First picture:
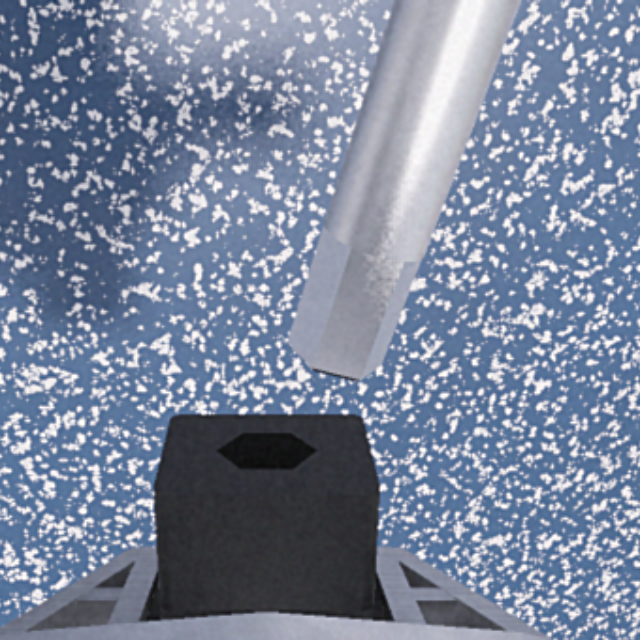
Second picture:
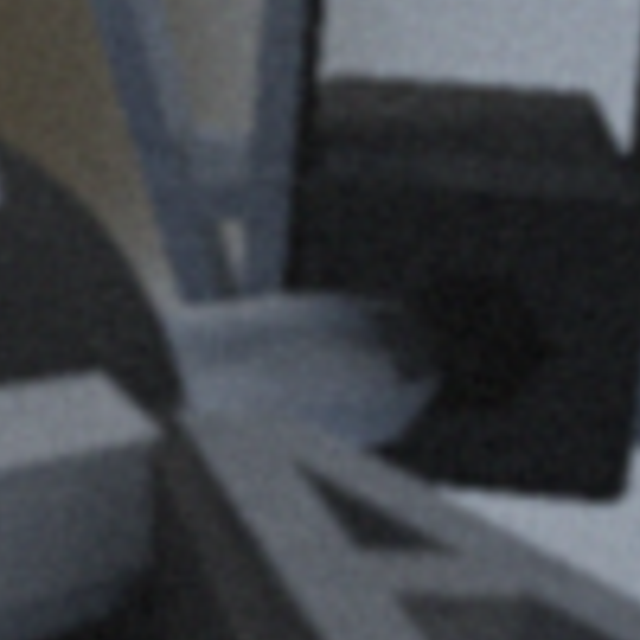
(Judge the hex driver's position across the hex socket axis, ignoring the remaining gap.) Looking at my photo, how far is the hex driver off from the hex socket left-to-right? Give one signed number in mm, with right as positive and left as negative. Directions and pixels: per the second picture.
-5.1 mm

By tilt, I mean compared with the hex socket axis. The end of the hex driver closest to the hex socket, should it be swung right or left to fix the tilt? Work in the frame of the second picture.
It should be swung left.

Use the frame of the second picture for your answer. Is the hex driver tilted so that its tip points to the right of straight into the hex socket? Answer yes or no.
yes

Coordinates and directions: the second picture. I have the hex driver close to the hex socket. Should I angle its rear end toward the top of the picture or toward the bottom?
Bottom

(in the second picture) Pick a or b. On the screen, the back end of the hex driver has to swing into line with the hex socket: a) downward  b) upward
a

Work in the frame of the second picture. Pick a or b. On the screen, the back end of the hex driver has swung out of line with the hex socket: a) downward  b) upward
b
